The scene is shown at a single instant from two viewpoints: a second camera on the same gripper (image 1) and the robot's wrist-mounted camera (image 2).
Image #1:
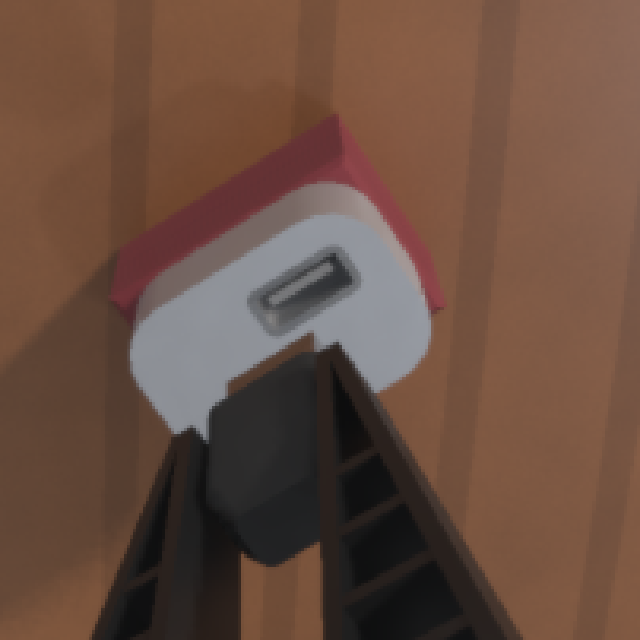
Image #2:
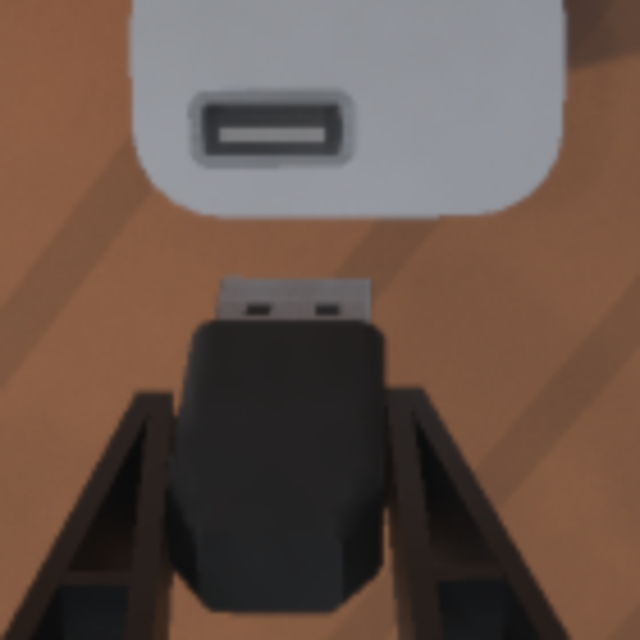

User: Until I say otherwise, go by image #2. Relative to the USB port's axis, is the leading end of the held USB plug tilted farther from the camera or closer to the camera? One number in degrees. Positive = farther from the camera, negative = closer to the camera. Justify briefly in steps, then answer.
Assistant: If it were straight, the held USB plug would be seen about 25° from end-on
It's seen about 27° from end-on
Its tail end leans 27 - 25 = 2° farther from the camera, so its leading end points closer to the camera
So: -2
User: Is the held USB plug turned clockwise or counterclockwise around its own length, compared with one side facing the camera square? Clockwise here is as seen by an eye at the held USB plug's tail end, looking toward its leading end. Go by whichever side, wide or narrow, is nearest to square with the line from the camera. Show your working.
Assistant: Across its leading end, its midline runs from (220, 301) to (372, 302)
Square to the camera, that would run from (221, 294) to (371, 309)
So it's rolled about 5° counterclockwise
So: Counterclockwise
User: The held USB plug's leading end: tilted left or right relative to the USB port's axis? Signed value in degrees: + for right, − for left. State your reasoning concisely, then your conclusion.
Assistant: Leading end at (296, 302)
30 mm back along its center line: (277, 502)
If it were straight, that would be at (292, 490)
The difference has a component of 14.9 px left
At about 14.79 px/mm, that's 14.9 / 14.79 = 1.0 mm
Its tail end leans asin(1.0 / 30) = 2° that way, so its leading end points right
So: 2
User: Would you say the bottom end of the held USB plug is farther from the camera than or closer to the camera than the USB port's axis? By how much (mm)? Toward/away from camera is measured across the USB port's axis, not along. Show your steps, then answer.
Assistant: Image #2: leading end at (296, 302), USB port at (271, 129)
Image #1: leading end at (278, 371), USB port at (304, 291)
Let g be the gap along the axis, d the offset away from image #2's camera, and s the offset to the right in image #2
s ≈ 2.6 mm
In image #2 it looks 13.6 mm out along the axis: 0.36 g + 0.93 d - 0.02 s = 13.6
In image #1 it looks 9.0 mm out along the axis: 0.37 g - 0.84 d + 0.4 s = 9.0
Solving: g = 29.2 mm, d = 3.4 mm
So: Farther, 3.4 mm
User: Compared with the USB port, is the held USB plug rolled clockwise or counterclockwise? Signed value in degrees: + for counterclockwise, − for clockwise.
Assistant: 0
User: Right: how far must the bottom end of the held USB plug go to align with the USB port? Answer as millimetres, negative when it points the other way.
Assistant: -2.6
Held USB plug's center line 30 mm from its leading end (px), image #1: (287, 482)
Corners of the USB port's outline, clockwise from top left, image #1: (254, 300), (334, 251), (355, 282), (275, 330)
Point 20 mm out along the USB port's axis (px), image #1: (309, 351)
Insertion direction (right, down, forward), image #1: [-0.02, -0.27, 0.96]
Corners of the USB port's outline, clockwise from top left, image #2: (201, 102), (341, 101), (342, 155), (202, 156)
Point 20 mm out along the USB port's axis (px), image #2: (267, 216)
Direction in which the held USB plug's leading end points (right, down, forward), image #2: [0.04, -0.34, 0.94]
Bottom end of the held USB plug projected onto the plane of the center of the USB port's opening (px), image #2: (299, 164)
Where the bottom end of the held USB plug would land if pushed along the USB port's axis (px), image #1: (275, 280)
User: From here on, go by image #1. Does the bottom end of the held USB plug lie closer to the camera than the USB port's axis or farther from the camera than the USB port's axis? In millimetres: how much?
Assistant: Closer, 1.8 mm
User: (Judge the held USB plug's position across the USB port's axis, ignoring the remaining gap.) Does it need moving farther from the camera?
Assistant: Yes.
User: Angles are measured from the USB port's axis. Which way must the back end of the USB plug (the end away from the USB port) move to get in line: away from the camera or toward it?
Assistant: Away from the camera
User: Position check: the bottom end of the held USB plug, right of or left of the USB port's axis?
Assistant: Left
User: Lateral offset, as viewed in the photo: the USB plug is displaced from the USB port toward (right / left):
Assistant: Left
